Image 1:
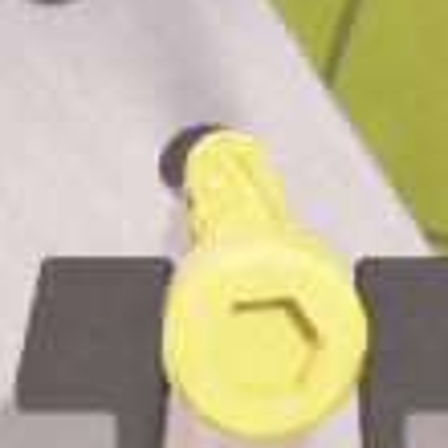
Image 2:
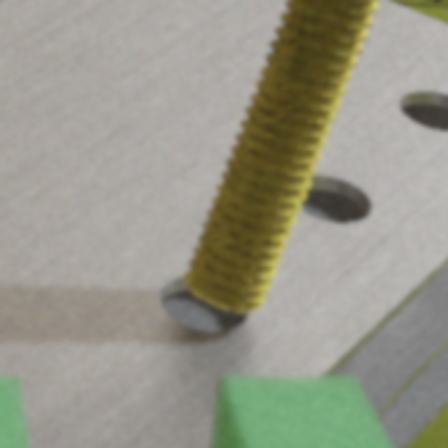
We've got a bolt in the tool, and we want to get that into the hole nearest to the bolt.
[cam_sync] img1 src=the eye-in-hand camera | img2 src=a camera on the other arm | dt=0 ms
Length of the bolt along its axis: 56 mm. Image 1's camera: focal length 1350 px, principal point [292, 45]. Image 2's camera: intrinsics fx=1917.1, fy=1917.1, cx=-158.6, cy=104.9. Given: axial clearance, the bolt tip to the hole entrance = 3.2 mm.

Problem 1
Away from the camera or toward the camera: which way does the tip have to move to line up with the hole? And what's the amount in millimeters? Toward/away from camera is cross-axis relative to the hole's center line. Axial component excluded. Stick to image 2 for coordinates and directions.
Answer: Away, 1.5 mm
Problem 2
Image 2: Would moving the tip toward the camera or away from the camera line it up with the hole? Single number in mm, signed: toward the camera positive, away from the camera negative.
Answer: -1.5
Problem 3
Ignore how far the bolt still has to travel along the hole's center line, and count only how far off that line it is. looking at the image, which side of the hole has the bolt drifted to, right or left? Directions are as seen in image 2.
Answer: right
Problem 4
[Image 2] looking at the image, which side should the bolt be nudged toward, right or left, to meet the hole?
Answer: left
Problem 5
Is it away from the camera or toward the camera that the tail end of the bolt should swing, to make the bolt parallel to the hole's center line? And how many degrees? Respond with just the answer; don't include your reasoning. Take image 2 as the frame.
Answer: Toward, 14°
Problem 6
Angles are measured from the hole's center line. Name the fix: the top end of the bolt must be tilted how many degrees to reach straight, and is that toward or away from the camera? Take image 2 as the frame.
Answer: 14 degrees toward the camera
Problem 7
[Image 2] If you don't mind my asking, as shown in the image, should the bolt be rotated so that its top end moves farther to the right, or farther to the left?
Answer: Its top end should move 8° farther to the left.
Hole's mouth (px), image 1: [203, 164]
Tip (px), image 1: [226, 170]
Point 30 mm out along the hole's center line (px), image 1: [254, 303]
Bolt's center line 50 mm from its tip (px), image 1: [260, 319]
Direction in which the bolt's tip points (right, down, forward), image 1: [-0.10, -0.15, 0.98]
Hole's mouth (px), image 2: [204, 302]
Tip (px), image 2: [223, 292]
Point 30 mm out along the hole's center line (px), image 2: [250, 89]
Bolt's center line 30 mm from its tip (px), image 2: [311, 59]
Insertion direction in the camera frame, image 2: [-0.06, 0.84, 0.54]
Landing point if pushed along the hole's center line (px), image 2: [218, 313]
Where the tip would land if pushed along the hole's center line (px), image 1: [221, 157]
